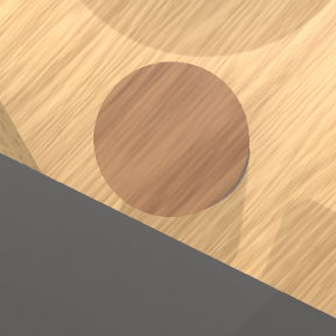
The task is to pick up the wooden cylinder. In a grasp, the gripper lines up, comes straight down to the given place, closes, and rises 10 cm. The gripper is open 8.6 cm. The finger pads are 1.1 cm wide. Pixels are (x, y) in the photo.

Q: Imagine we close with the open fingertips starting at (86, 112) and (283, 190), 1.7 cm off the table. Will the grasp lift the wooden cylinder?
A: Yes
